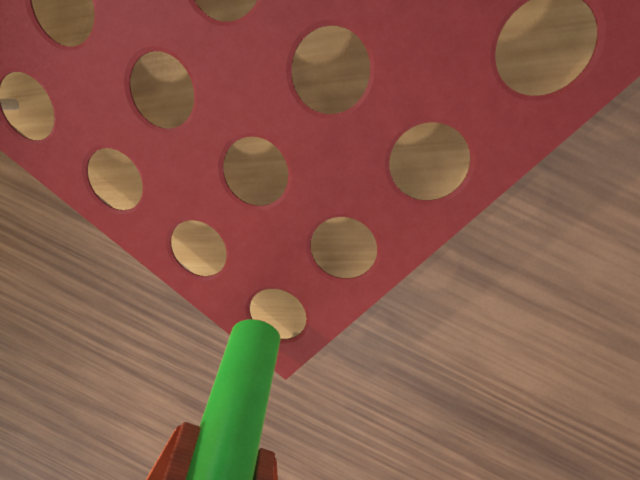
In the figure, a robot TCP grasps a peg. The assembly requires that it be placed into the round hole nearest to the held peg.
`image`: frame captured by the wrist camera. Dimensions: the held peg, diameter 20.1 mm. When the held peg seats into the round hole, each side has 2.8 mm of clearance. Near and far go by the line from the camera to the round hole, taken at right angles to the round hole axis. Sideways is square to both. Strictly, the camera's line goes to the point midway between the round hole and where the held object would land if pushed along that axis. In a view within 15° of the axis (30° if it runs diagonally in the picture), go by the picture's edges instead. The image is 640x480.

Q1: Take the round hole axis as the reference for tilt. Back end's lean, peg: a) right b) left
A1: a

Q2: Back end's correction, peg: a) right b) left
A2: b

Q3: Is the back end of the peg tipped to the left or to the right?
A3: right

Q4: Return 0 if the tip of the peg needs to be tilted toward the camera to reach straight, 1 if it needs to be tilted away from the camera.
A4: 1

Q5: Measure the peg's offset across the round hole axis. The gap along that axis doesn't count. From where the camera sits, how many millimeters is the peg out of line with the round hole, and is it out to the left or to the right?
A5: 3.6 mm, to the left

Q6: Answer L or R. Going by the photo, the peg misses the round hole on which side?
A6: L

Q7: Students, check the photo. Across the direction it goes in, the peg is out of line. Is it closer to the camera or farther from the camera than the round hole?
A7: Farther

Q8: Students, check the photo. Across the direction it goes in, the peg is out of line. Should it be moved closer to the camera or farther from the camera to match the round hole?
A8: Closer

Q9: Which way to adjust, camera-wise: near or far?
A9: Near.
